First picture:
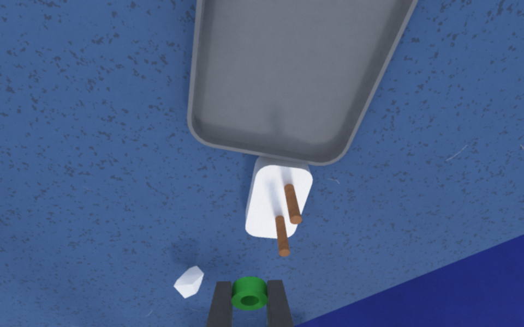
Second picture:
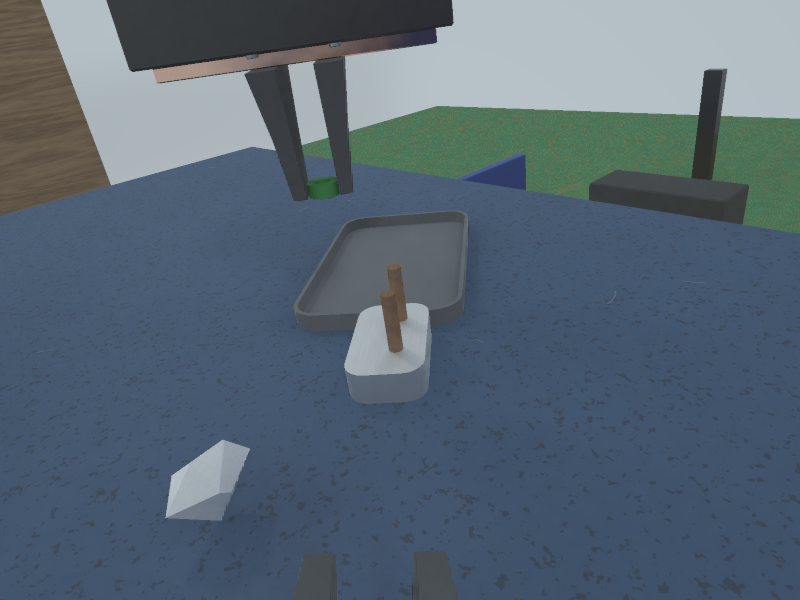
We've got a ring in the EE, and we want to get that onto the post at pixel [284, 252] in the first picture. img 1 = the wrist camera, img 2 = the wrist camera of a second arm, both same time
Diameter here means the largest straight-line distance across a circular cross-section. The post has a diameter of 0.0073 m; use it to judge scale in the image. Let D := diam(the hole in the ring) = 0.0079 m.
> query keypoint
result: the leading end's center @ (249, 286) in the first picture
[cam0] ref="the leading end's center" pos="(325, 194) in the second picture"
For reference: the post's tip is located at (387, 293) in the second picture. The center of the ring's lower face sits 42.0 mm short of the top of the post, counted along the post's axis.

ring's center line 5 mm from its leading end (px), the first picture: (249, 297)
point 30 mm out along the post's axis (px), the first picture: (290, 297)
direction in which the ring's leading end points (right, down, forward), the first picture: [-0.05, -0.54, 0.84]
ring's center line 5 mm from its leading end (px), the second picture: (323, 184)
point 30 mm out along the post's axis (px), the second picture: (378, 233)
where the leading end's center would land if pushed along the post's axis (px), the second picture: (340, 273)
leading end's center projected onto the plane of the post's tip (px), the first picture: (249, 218)

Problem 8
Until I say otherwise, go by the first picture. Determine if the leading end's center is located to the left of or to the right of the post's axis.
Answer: left

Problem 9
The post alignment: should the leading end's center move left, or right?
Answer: right

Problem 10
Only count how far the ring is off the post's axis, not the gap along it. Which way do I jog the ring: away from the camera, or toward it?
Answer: away

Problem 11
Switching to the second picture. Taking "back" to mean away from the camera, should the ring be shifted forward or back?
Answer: forward
